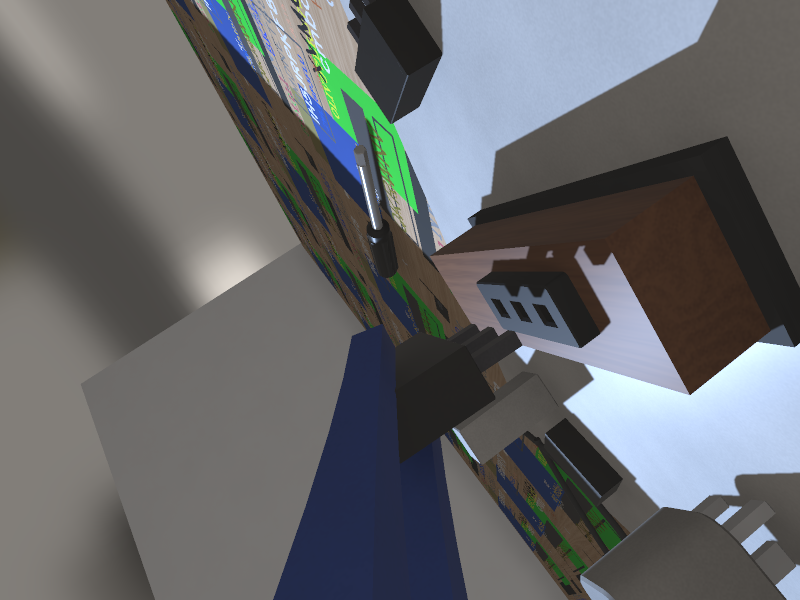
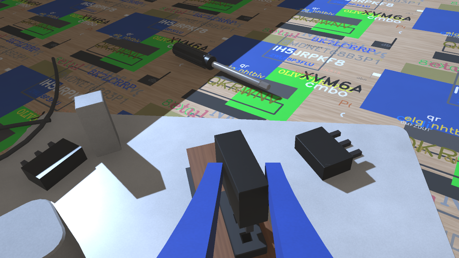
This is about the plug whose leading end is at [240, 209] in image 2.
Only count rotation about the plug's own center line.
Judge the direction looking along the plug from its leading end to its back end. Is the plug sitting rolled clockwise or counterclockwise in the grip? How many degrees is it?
Clockwise, 18.7°
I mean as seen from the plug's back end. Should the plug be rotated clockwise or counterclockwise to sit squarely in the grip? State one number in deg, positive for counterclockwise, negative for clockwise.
-18.7
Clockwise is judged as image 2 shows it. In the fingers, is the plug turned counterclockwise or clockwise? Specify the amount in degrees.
Counterclockwise, 18.7°
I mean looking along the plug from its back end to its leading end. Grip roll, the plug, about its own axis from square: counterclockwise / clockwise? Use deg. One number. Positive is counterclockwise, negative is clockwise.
18.7
